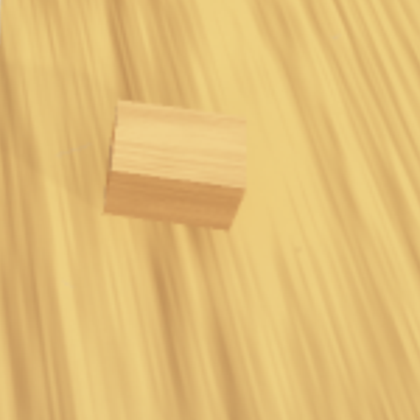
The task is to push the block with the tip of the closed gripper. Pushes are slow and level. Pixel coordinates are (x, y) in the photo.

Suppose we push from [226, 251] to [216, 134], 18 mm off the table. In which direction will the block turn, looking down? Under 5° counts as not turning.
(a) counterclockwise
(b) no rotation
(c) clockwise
a
